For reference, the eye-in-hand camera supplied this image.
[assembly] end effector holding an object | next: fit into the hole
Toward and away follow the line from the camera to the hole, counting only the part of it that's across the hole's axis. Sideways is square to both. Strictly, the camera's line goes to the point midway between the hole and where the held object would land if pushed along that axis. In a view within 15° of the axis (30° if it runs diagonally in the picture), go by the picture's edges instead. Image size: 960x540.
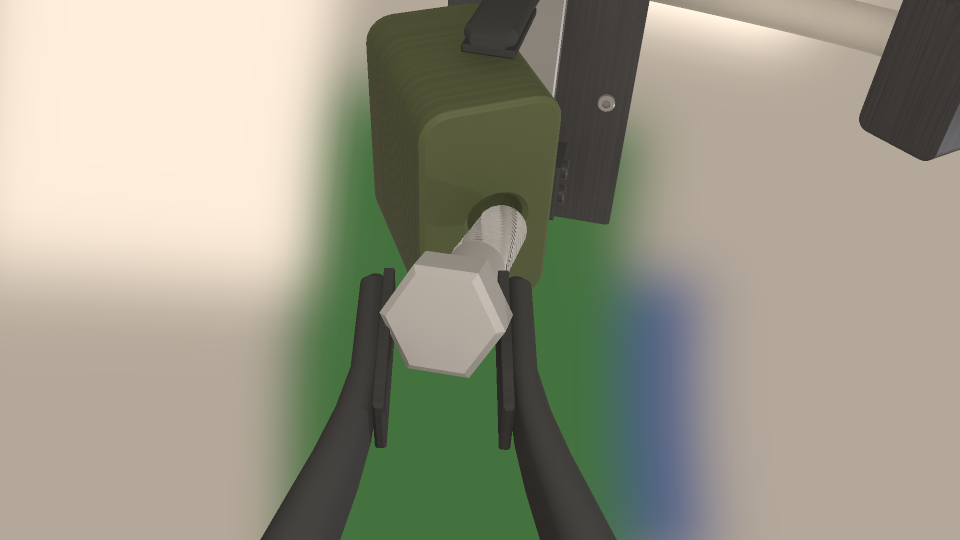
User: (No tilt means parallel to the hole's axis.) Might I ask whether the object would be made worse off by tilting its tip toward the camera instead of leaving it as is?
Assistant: No
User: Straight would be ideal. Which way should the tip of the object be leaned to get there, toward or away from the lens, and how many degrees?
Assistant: Toward the lens, 38.3°
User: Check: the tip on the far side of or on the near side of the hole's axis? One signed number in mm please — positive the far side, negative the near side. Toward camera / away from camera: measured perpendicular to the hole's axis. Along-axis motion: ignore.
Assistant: 0.0
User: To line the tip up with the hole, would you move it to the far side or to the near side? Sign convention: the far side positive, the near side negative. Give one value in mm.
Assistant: 0.0
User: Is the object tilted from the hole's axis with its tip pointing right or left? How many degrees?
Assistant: 15.4 degrees right
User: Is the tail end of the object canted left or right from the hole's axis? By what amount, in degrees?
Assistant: 15.4 degrees left
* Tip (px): [502, 228]
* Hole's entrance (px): [496, 219]
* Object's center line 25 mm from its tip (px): [477, 266]
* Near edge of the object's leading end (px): [494, 205]
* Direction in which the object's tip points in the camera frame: [0.19, -0.29, 0.94]
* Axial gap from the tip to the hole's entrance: 3.1 mm
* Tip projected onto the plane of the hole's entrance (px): [496, 219]
